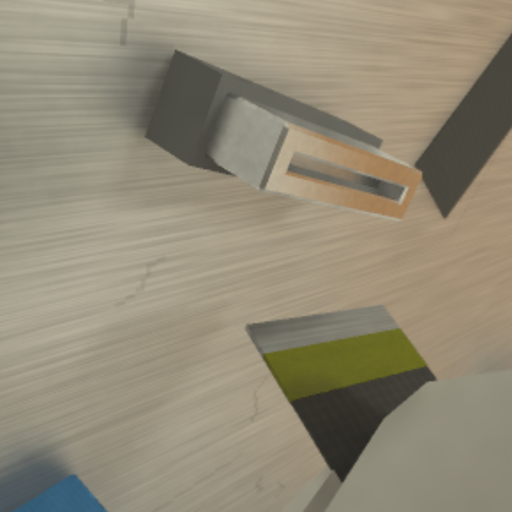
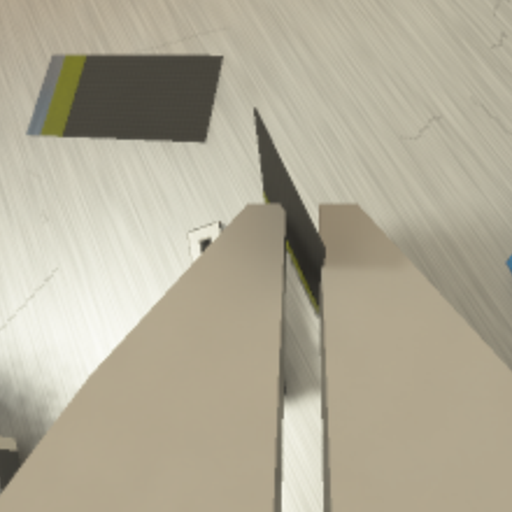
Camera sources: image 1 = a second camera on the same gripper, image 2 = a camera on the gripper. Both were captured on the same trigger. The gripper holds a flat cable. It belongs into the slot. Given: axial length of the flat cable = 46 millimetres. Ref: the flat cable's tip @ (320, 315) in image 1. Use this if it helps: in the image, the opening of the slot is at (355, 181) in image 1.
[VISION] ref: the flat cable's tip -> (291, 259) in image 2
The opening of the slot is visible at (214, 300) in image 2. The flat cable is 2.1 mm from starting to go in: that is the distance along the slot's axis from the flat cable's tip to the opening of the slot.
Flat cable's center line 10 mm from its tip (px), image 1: (365, 382)
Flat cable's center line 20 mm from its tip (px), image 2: (290, 229)
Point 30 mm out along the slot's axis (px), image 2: (136, 260)
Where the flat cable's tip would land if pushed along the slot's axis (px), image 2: (295, 262)
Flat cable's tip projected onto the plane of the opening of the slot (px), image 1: (307, 306)
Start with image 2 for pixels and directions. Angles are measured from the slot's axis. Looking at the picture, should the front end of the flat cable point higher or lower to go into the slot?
higher
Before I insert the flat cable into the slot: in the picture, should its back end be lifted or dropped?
Dropped
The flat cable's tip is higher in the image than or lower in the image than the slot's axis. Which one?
Higher
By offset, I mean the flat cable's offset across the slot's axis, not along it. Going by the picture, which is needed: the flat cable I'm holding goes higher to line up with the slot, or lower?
lower
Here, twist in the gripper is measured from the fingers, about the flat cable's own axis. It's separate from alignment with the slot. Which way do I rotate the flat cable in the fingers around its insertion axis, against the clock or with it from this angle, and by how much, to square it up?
With the clock, 27°
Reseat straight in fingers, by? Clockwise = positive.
+27°
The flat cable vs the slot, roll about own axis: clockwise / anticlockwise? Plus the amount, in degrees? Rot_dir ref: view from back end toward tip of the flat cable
13° anticlockwise
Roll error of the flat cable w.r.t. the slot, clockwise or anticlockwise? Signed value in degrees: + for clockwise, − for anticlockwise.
-13
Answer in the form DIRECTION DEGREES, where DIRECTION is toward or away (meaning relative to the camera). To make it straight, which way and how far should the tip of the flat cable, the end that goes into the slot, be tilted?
toward 16
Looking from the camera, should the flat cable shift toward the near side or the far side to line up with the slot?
Far side
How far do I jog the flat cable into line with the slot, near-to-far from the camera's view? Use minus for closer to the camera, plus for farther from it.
+10.3 mm
